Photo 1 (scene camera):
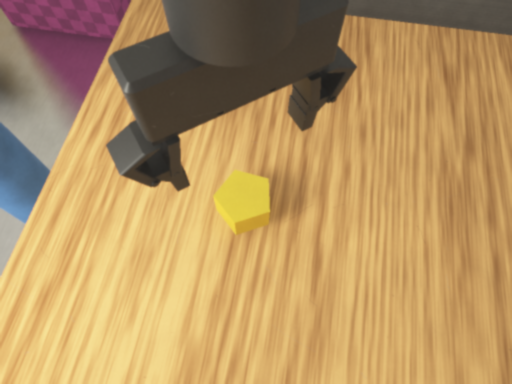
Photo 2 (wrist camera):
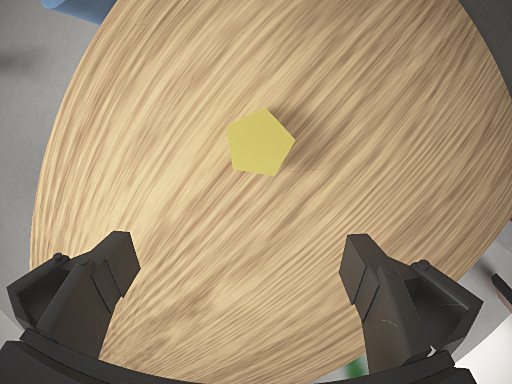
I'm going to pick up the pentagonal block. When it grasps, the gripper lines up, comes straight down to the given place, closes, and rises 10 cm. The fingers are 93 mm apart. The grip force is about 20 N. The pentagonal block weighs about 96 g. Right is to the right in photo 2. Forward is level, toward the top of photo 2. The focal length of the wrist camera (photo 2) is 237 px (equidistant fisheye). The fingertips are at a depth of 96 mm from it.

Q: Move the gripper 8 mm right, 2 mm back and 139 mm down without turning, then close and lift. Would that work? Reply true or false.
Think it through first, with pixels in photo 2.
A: Open fingertips: [208, 169] and [304, 169]
Their height above the table: 35 mm
Way in: clear.
The fingers overlap it by 4 mm from their tips.
Width at the pads: 48 mm
Once gripped, the pads press on it about 20° from head-on.
Weight: about 96 g
Center of mass: [258, 141], 22 mm horizontally from the middle of where it's gripped
The pads can hold that.
Answer: true

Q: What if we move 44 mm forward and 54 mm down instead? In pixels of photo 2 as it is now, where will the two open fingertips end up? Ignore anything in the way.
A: [164, 135] and [322, 133]

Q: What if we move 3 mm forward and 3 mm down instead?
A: [136, 242] and [342, 245]

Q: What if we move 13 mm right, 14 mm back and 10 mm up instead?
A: [159, 291] and [367, 290]

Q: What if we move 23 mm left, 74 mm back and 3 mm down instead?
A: [140, 331] and [279, 343]
